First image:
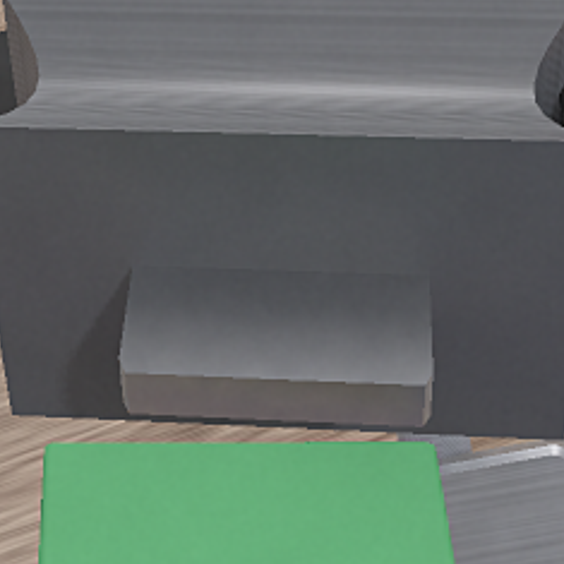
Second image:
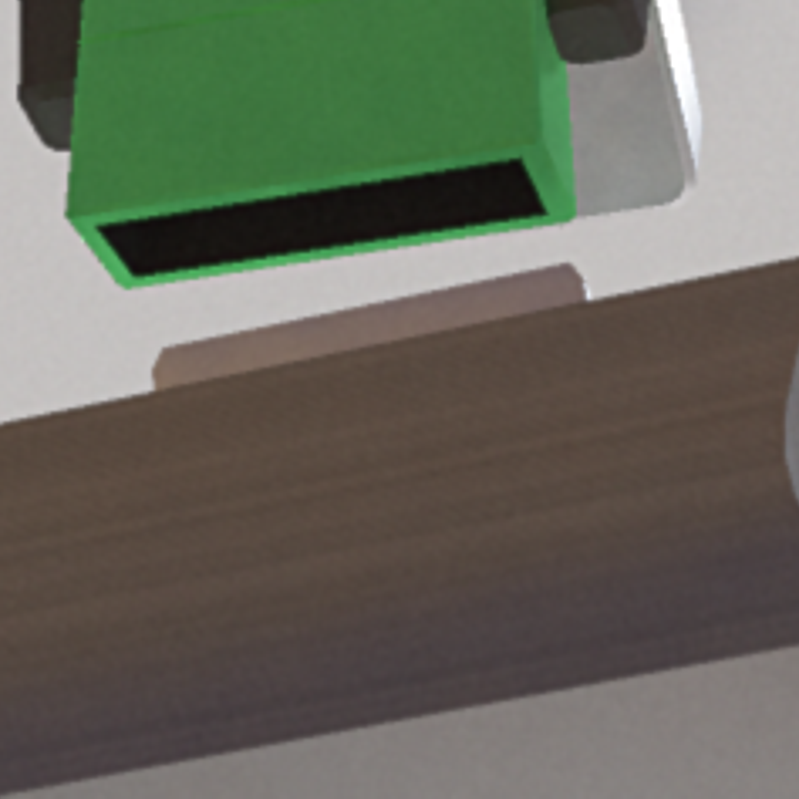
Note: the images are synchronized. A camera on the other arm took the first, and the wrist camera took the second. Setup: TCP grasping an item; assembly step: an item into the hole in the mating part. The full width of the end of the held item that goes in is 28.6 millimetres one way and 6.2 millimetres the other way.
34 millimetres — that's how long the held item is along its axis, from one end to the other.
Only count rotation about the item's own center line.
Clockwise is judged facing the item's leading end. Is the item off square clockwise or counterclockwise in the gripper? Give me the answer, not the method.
Clockwise
